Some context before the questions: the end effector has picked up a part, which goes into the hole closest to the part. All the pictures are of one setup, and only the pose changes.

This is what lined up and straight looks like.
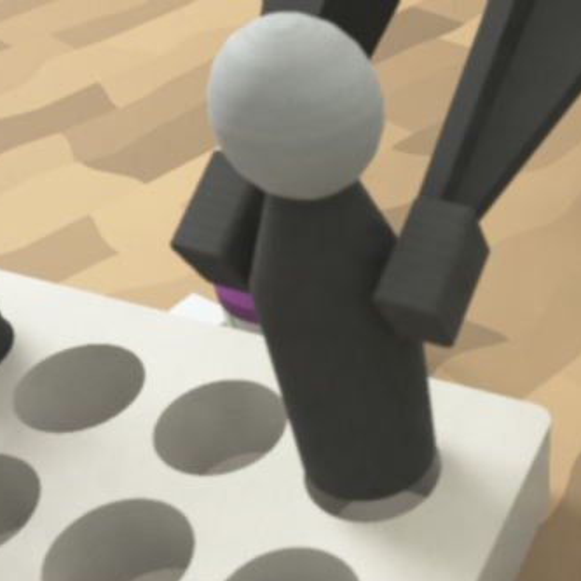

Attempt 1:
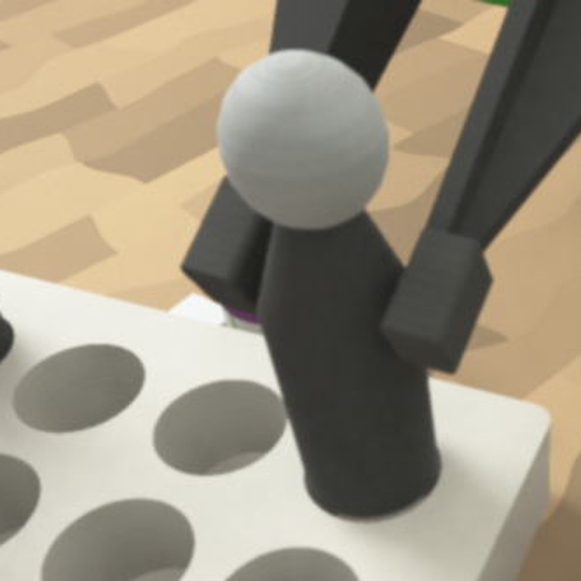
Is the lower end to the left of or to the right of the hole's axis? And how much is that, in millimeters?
0.1 mm right

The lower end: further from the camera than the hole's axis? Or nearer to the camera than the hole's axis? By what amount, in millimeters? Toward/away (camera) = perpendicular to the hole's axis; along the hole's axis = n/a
0.0 mm

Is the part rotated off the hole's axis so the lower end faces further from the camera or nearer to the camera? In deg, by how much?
0°

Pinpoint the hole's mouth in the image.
(373, 467)

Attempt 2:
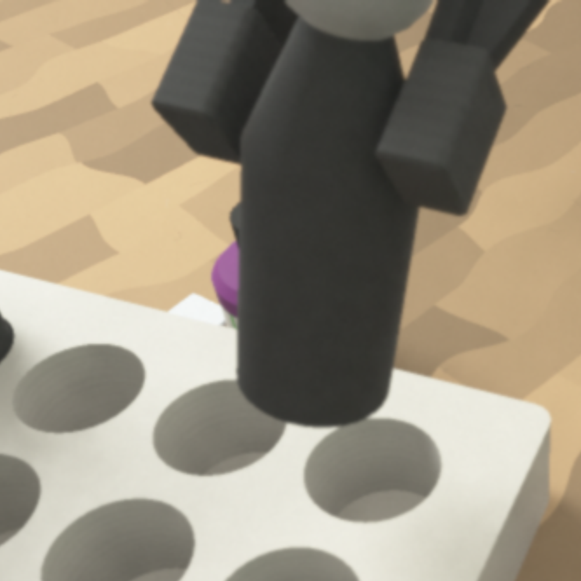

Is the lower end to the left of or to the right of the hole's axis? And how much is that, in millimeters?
6.4 mm left

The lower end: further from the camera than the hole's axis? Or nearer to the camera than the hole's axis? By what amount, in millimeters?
1.0 mm nearer

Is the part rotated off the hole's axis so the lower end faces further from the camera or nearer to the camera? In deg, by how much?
3° nearer

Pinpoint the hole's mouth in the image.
(373, 467)

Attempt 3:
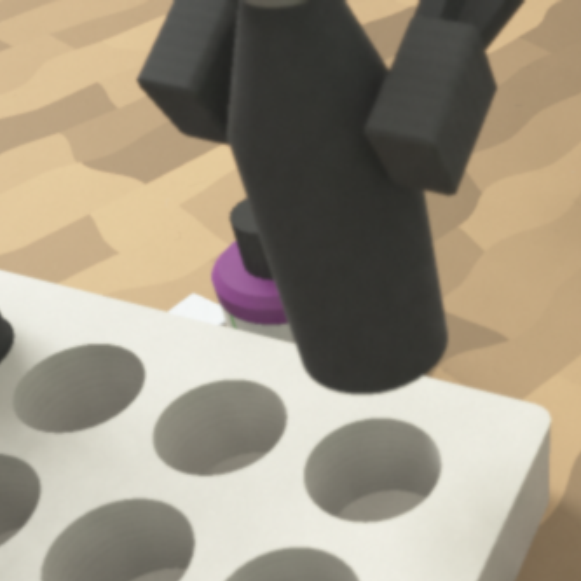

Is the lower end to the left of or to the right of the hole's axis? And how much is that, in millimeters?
4.4 mm right

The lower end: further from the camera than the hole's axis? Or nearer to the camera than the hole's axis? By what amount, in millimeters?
2.1 mm further

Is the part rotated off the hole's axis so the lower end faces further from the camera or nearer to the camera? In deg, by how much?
2° nearer

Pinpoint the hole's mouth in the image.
(373, 467)

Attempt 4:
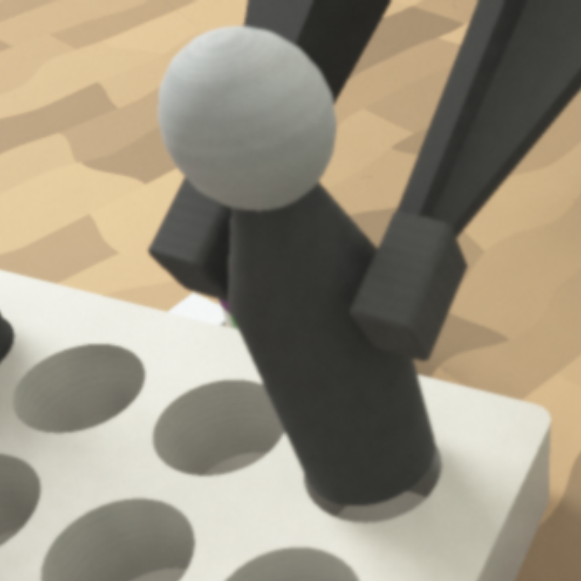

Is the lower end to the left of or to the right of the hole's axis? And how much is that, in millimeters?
0.0 mm

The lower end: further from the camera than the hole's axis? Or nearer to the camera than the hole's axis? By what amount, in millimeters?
0.0 mm

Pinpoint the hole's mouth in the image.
(373, 467)

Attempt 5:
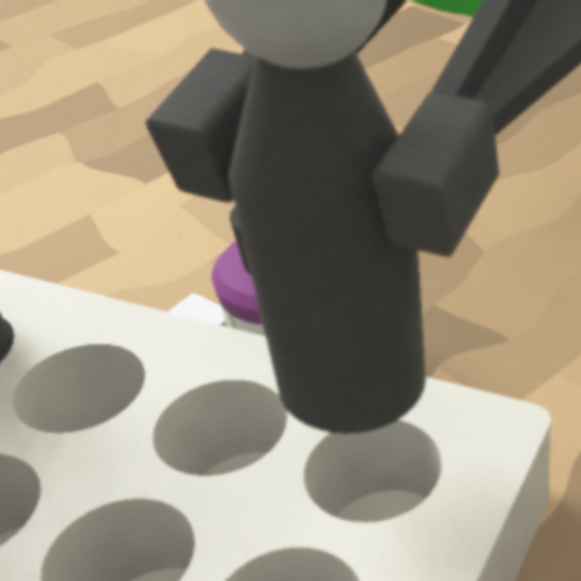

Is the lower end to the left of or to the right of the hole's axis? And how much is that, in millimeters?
0.3 mm left

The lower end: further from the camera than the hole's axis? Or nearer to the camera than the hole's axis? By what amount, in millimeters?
0.2 mm nearer

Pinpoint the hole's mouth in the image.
(373, 467)

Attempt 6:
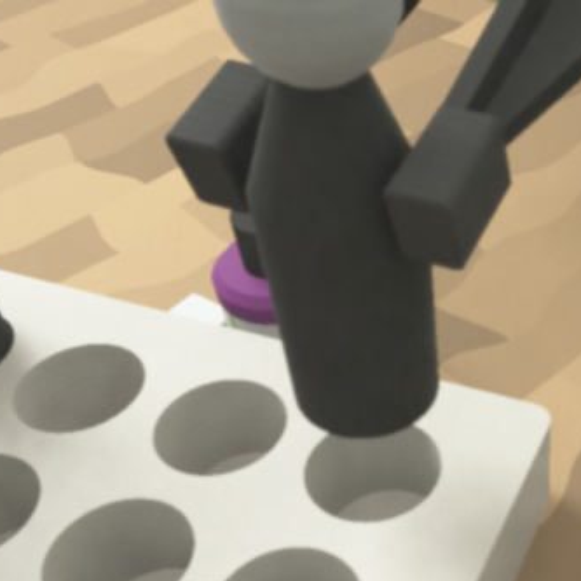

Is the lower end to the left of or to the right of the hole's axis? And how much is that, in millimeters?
1.9 mm right

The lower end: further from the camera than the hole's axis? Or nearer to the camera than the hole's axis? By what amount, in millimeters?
0.7 mm further

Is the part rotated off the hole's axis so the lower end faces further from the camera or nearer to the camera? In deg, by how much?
1° further

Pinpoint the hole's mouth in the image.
(373, 467)

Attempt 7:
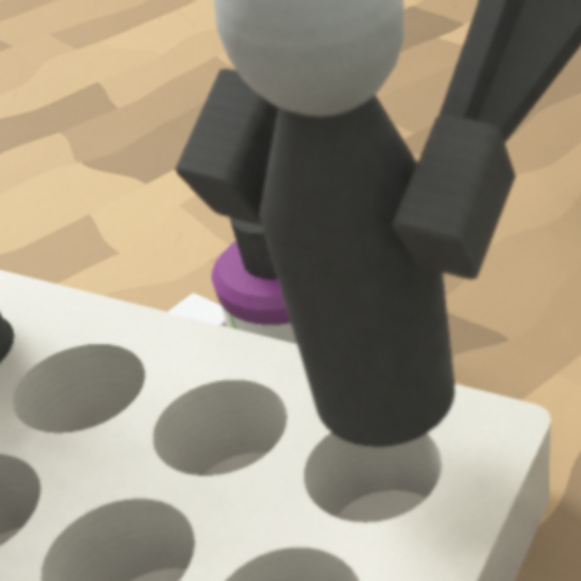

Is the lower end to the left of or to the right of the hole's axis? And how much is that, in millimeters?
4.7 mm right

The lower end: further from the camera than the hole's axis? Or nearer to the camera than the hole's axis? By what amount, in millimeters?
1.7 mm further

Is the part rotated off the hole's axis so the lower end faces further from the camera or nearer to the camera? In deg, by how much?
2° further

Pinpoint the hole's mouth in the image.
(373, 467)
